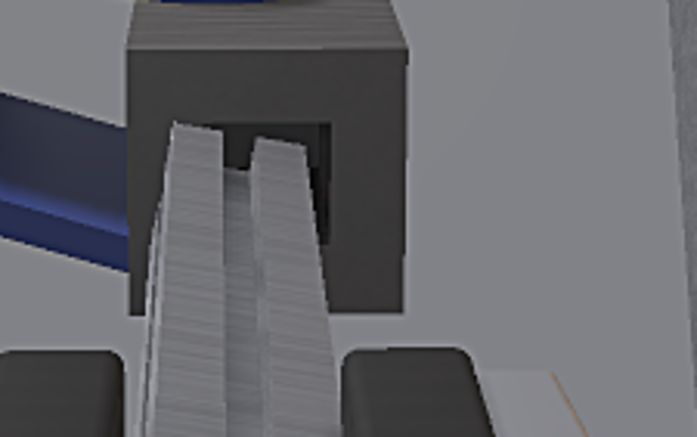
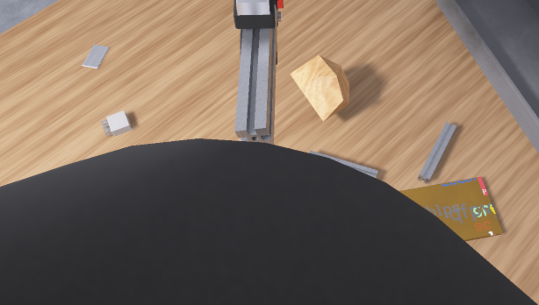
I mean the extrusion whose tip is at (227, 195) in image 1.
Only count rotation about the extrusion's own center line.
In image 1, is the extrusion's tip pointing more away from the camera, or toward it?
away

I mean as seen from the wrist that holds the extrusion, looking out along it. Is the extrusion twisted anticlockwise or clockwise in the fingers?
clockwise

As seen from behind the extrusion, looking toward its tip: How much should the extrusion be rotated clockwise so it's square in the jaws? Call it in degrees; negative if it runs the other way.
-11
